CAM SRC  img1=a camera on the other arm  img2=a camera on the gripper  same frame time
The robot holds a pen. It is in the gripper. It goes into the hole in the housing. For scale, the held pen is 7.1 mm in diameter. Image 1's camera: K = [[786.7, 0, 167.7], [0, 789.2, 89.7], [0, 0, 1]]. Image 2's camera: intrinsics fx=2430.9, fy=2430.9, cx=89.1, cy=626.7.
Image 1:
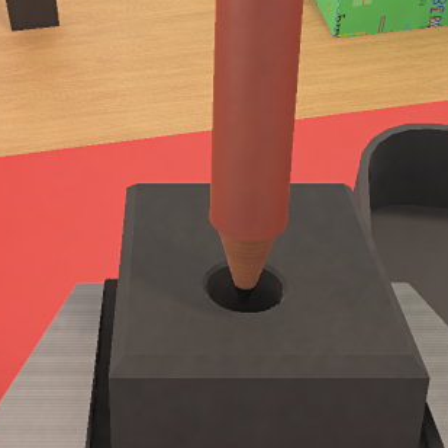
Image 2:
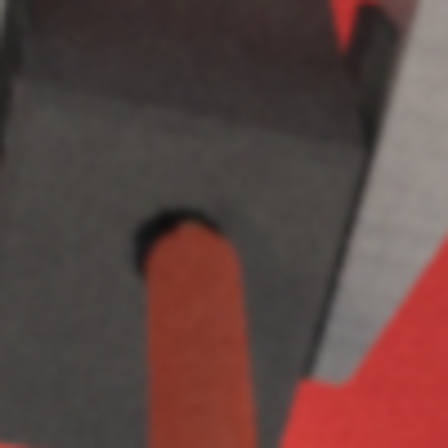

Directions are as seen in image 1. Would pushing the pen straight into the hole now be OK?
Not yet. Move the pen 3 mm to the far side. Then guide it straight in.
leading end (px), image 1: [244, 302]
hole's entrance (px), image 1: [244, 284]
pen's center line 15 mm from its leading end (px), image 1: [250, 165]
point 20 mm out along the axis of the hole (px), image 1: [253, 102]
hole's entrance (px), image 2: [178, 253]
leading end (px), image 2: [190, 223]
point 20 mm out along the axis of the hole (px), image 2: [183, 363]
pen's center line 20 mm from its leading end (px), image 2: [196, 330]
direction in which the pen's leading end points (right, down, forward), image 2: [0.01, -0.54, 0.84]
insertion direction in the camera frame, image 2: [0.01, -0.54, 0.84]
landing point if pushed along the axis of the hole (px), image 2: [190, 222]
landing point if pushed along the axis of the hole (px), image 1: [244, 303]
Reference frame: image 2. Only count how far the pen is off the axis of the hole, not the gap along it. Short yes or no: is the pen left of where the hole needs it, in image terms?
No
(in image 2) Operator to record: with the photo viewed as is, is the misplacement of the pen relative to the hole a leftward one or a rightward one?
Rightward
